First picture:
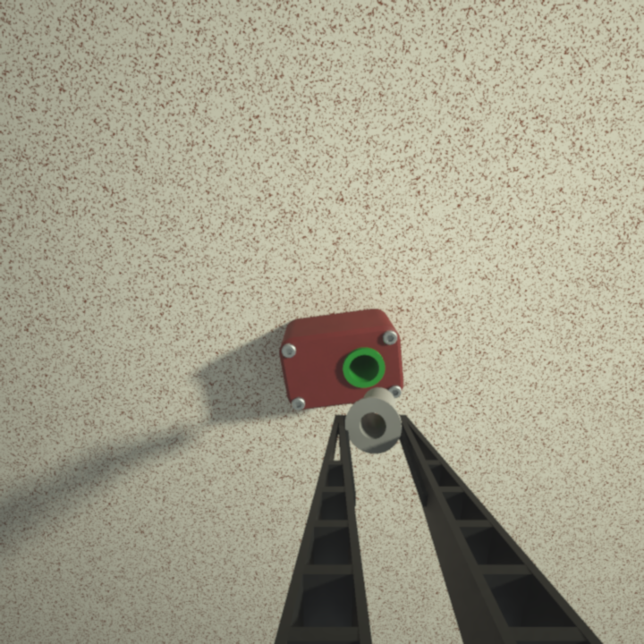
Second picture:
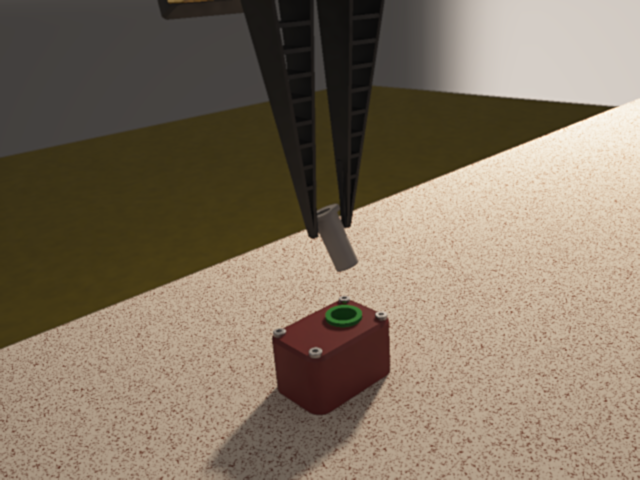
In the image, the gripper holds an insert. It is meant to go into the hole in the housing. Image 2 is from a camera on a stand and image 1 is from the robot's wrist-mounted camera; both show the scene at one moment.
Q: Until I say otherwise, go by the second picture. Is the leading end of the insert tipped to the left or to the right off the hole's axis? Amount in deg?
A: 20 degrees right
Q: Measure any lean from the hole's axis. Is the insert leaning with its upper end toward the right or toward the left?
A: Its upper end is leaning toward the left.
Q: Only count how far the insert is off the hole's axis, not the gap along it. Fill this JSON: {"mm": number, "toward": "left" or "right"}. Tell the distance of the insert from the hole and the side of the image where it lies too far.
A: {"mm": 4, "toward": "right"}
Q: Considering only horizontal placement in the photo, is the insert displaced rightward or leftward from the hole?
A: It's displaced rightward.
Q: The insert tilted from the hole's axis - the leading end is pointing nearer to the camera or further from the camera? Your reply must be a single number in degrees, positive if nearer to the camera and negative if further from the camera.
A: 7
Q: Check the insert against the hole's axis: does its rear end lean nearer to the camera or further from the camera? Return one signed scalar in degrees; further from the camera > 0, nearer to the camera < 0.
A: 7
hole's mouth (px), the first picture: (364, 368)
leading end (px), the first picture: (378, 403)
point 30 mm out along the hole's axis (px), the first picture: (372, 399)
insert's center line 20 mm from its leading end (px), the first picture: (375, 416)
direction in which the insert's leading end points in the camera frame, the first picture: [0.22, 0.01, 0.98]
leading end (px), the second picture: (347, 265)
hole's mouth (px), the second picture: (343, 313)
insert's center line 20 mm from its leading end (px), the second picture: (332, 232)
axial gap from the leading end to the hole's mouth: 29 mm
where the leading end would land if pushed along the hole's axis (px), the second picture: (350, 313)
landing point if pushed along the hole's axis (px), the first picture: (369, 372)
